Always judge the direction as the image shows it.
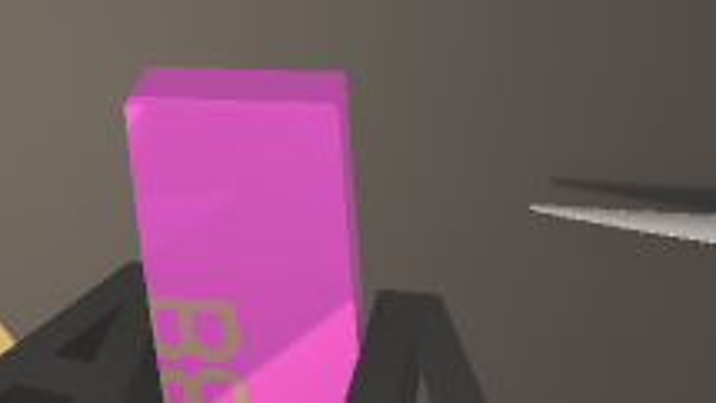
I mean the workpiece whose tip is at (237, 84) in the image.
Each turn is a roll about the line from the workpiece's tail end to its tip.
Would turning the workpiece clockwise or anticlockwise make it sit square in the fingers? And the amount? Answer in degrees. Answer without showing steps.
10 degrees clockwise
